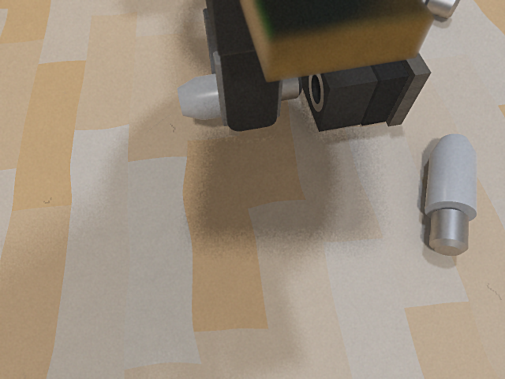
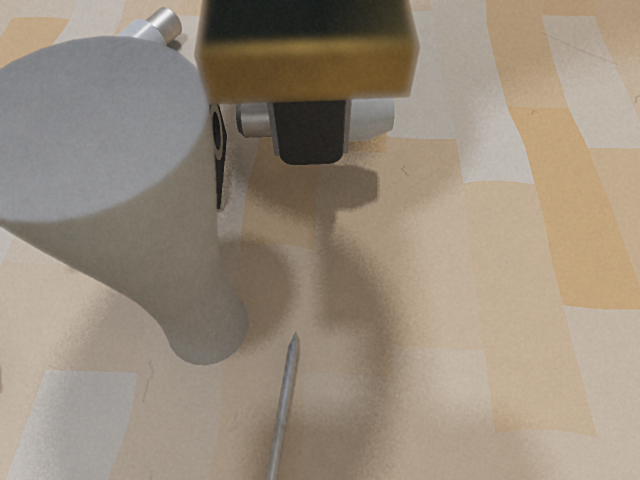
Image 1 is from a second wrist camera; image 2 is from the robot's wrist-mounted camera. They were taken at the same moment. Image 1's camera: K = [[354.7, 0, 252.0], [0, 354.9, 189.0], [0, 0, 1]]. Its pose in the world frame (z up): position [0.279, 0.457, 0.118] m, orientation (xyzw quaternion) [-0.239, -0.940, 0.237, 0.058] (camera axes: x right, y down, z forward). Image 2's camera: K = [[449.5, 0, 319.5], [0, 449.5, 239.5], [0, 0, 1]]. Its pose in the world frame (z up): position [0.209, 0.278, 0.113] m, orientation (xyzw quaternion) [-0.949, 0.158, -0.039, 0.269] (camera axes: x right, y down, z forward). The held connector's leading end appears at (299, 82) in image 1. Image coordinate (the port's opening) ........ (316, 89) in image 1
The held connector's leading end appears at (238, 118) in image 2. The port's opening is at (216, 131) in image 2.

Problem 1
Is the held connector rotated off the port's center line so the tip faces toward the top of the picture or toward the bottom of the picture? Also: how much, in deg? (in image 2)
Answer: 0 degrees

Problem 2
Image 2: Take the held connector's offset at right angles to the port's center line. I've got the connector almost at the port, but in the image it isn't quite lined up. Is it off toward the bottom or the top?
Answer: top

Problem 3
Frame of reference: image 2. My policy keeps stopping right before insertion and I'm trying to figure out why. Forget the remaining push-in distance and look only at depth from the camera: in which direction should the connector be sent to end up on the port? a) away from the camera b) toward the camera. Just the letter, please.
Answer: a

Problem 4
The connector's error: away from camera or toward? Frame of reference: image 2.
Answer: Toward the camera.
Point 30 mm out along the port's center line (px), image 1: (240, 101)
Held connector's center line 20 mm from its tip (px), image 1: (246, 91)
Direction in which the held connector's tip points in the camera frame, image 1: [0.98, -0.19, 0.10]
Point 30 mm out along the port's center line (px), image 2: (316, 127)
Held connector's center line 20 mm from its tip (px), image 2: (306, 115)
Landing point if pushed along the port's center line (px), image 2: (213, 119)
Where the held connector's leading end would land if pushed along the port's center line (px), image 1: (317, 79)

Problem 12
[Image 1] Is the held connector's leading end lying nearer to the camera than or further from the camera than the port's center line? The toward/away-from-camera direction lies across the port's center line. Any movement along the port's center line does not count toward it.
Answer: Nearer

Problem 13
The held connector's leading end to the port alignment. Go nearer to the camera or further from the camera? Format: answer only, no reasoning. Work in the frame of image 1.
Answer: Further
